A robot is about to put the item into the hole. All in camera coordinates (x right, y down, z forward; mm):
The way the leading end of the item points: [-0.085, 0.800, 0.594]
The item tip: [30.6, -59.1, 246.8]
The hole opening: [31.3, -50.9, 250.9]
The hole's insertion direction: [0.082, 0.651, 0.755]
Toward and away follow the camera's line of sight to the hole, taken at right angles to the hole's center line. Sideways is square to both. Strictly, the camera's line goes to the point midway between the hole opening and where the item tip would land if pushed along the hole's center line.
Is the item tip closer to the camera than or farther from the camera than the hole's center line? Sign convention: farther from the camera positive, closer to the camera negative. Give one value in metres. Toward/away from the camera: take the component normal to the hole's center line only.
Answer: 0.0035
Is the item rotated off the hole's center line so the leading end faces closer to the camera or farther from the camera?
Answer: closer
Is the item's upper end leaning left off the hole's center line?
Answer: no
